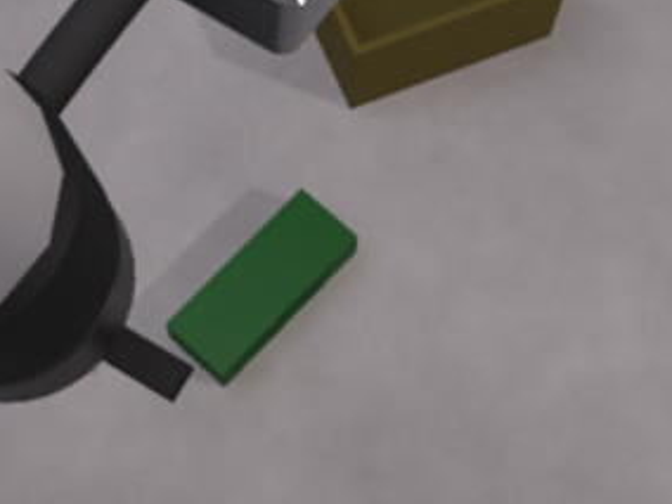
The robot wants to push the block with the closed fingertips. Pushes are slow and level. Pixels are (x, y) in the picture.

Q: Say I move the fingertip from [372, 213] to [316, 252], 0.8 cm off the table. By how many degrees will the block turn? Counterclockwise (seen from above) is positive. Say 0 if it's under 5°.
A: 0
